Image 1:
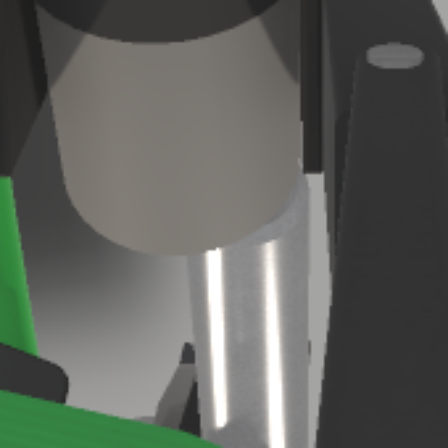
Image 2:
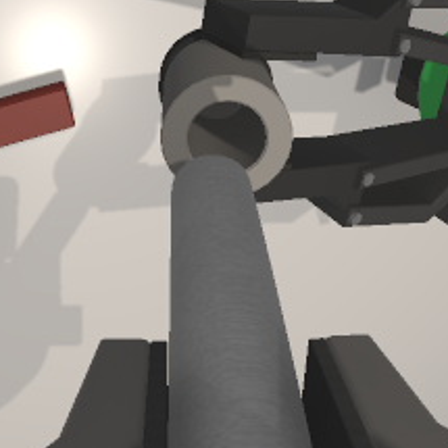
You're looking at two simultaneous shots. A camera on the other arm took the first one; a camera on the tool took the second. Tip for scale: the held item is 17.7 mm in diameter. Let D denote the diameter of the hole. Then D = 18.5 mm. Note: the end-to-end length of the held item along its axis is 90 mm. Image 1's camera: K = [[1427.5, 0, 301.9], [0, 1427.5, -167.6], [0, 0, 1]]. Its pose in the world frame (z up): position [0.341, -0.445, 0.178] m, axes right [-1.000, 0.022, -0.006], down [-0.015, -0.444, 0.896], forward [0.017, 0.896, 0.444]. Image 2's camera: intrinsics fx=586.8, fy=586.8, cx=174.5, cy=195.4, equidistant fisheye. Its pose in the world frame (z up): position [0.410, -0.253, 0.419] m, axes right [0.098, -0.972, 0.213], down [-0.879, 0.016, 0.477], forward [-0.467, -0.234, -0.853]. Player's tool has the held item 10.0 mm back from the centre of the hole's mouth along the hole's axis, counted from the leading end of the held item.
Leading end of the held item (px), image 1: [245, 184]
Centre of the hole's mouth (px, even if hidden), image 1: [182, 156]
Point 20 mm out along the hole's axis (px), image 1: [189, 247]
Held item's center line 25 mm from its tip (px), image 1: [249, 289]
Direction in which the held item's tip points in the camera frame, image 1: [0.00, -0.78, -0.63]
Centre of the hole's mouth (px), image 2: [227, 139]
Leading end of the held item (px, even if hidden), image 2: [211, 188]
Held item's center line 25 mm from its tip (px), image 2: [218, 250]
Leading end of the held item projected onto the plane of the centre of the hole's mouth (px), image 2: [208, 168]
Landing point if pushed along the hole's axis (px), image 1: [243, 137]
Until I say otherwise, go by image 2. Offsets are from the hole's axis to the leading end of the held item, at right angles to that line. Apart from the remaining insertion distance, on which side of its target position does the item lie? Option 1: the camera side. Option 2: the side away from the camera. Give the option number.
2
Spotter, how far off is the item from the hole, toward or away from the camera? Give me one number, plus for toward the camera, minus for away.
-7 mm
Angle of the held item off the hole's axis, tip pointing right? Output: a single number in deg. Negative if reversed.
0
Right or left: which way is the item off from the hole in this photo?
It's off to the left.
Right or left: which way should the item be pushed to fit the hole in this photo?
It should be pushed to the right.
